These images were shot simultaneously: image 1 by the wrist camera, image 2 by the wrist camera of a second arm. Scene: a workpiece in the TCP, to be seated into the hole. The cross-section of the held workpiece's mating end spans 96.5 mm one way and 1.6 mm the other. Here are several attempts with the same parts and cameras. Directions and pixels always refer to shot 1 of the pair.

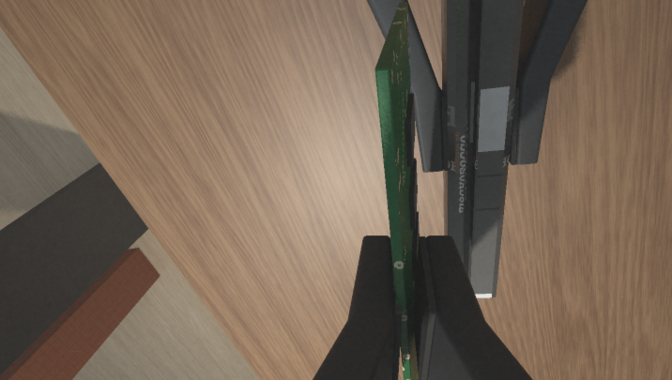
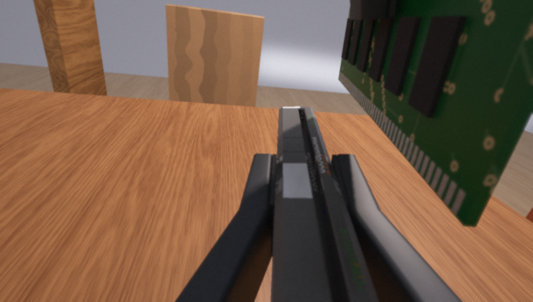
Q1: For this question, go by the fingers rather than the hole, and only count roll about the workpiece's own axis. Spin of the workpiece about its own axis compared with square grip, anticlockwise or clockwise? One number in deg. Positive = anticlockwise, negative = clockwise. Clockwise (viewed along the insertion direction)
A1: +6
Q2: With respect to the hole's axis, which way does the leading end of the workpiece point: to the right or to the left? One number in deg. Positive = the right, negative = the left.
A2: +4
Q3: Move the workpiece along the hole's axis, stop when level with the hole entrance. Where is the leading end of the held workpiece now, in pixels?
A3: [411, 183]
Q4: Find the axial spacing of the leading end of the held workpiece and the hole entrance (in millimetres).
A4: 12.2 mm

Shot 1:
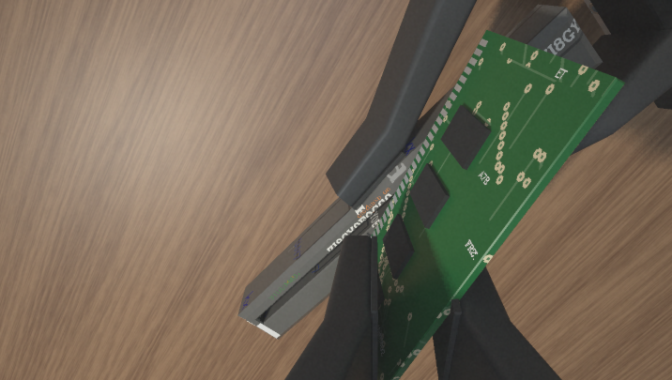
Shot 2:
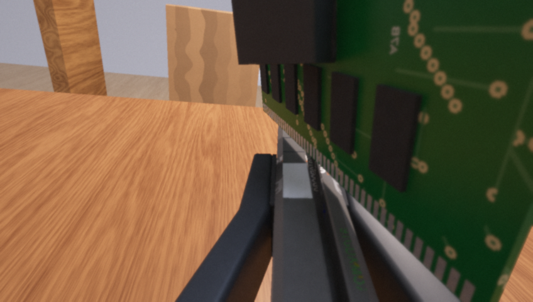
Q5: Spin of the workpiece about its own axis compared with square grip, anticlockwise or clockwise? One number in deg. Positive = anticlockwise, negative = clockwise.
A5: -26
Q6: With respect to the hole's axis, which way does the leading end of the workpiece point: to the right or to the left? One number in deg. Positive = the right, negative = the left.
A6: -2
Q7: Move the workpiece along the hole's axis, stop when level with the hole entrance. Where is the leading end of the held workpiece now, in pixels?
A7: [385, 208]
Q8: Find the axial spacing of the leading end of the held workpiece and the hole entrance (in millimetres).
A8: 2.6 mm

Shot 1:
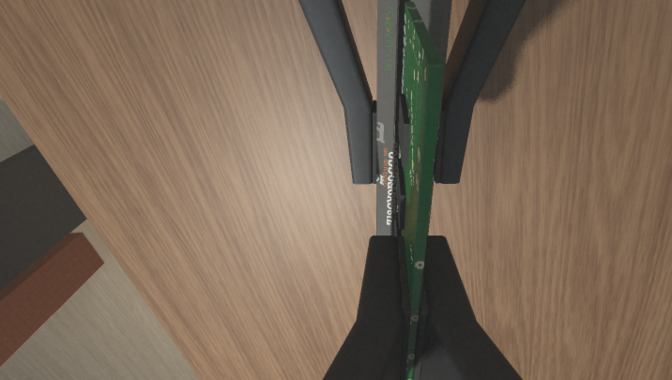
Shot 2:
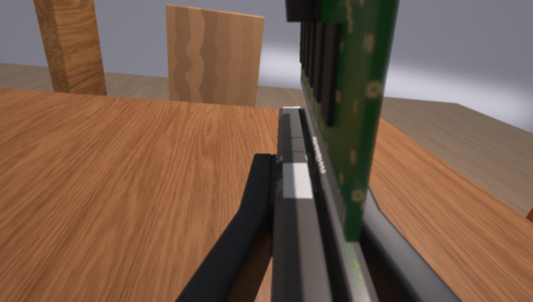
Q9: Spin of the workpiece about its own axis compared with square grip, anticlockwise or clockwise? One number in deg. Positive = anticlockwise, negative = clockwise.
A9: 0
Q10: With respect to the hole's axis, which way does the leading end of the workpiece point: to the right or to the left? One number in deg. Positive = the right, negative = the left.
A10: 0
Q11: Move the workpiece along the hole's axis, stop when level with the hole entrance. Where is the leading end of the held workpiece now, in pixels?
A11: [397, 185]
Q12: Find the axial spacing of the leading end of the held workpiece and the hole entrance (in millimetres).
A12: 11.6 mm

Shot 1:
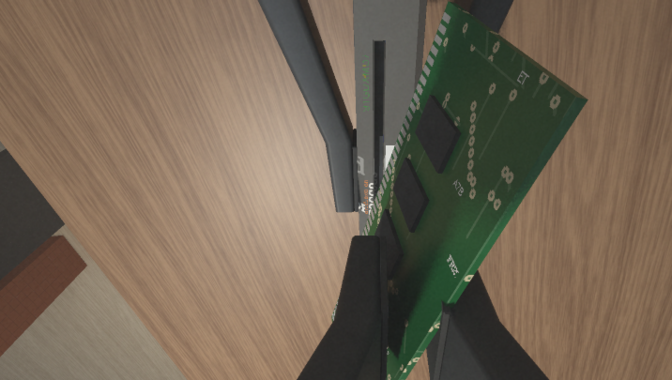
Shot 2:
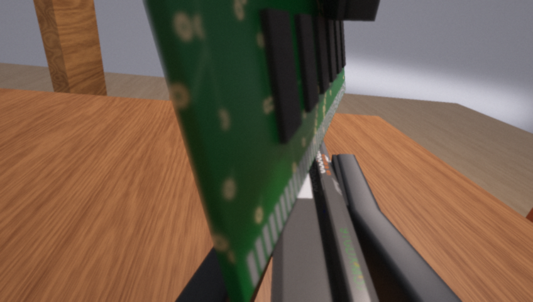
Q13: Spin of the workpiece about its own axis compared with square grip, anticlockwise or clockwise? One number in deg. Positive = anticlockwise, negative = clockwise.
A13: -17
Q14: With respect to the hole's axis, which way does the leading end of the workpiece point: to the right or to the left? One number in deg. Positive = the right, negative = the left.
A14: -8
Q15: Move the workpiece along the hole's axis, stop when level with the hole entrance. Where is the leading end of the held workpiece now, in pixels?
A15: [374, 177]
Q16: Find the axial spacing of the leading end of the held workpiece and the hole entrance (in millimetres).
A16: 12.6 mm
